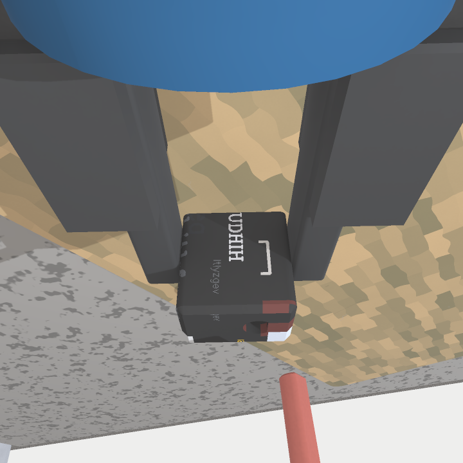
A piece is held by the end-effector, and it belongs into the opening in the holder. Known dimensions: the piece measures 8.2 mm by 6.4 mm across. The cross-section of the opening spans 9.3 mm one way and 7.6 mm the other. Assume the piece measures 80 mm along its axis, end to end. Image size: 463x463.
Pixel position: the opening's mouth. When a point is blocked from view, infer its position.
[258, 327]
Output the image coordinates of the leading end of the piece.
[293, 376]
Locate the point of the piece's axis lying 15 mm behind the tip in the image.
[302, 434]
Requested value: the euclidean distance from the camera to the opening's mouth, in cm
12.2 cm
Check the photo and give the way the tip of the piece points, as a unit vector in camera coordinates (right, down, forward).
[-0.06, -0.79, 0.61]
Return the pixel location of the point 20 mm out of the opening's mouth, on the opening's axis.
[262, 396]
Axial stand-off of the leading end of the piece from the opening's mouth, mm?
14.2 mm
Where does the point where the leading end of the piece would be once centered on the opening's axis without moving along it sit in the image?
[260, 375]
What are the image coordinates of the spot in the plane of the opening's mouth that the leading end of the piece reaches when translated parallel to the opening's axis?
[288, 328]
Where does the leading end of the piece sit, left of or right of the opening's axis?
right
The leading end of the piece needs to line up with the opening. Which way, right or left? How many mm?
left, 9.0 mm
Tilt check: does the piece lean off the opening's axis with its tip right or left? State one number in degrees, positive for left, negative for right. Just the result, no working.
3
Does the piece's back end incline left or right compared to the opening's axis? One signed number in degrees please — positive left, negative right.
-3
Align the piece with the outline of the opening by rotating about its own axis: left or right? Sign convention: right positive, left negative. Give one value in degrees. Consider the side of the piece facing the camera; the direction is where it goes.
32
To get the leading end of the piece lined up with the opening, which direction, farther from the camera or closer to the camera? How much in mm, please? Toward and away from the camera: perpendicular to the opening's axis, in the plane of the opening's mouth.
closer, 2.3 mm
